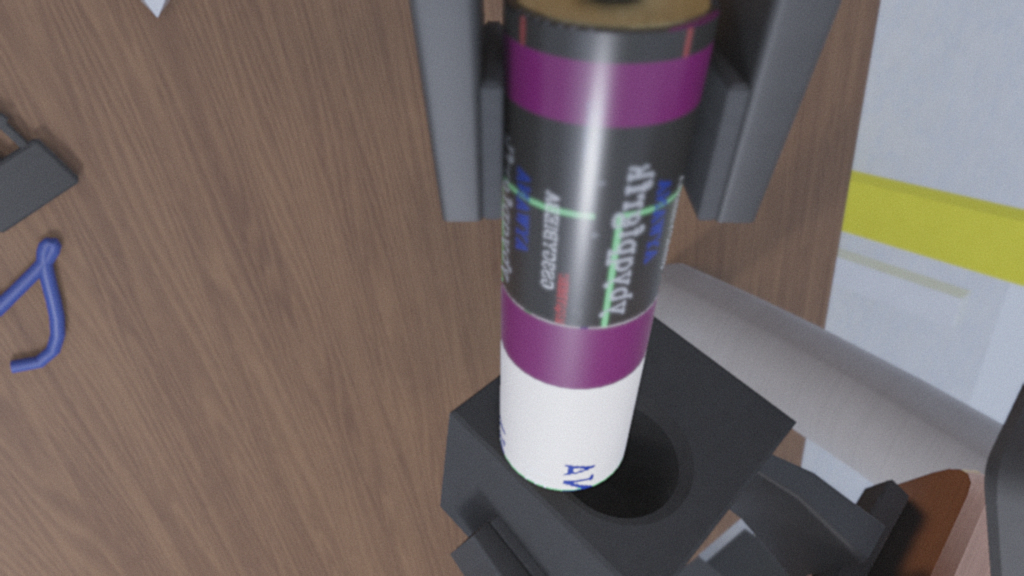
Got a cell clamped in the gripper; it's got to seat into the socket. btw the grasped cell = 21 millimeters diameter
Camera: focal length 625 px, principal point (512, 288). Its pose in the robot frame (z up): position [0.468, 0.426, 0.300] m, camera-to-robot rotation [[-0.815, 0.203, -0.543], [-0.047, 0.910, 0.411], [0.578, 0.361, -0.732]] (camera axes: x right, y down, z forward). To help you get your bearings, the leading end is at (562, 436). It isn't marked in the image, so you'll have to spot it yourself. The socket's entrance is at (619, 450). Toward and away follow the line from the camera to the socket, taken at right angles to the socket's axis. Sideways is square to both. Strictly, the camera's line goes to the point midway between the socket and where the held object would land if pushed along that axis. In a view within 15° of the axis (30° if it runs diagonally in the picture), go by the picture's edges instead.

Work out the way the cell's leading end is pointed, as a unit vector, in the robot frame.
[-0.18, 0.96, -0.20]
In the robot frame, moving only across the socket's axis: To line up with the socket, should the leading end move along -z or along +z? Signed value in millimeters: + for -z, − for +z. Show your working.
Move right ≈ 9.7 mm, along [-0.54, 0.23, 0.81]
Move farther from the camera ≈ 3.9 mm, along [-0.83, -0.32, -0.46]
z: 9.7 × 0.81 + 3.9 × -0.46 = 6.1 mm
Answer: -6.1
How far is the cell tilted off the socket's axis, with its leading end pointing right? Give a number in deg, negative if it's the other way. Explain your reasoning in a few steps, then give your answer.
Leading end at (562, 436)
50 mm back along its center line: (590, 175)
If it were straight, that would be at (645, 209)
The difference has a component of 66.3 px left
At about 8.72 px/mm, that's 66.3 / 8.72 = 7.6 mm
Its rear end leans asin(7.6 / 50) = 9° that way, so its leading end points right
Answer: 9
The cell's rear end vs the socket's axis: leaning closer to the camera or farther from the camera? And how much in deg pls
farther, 4 degrees
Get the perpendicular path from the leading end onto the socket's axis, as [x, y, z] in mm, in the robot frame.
[-8.4, 1.0, 6.1]
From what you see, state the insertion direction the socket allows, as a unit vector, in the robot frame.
[-0.15, 0.92, -0.36]
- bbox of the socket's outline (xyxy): [556, 396, 682, 513]
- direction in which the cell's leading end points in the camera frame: [-0.01, 0.77, 0.64]
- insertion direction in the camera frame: [-0.13, 0.68, 0.72]
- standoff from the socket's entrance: 2.3 mm
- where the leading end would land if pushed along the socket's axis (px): (559, 443)
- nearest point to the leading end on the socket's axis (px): (622, 443)
